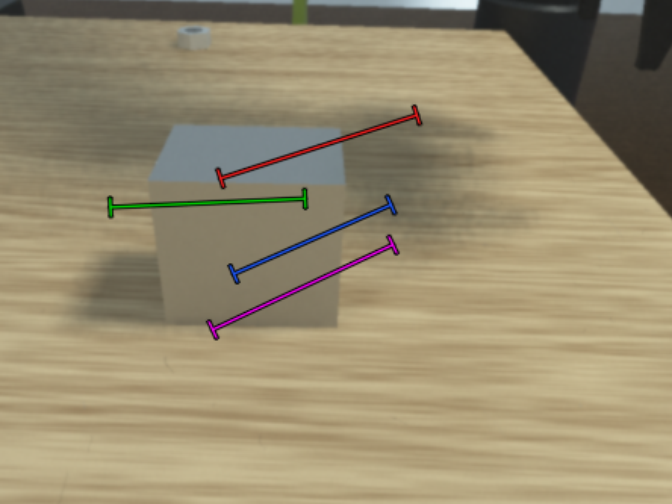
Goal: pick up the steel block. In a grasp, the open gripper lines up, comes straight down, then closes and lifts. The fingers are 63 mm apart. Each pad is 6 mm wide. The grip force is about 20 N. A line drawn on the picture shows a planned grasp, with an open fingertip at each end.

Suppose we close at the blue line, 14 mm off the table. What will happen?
A finger hits the steel block on the way in.
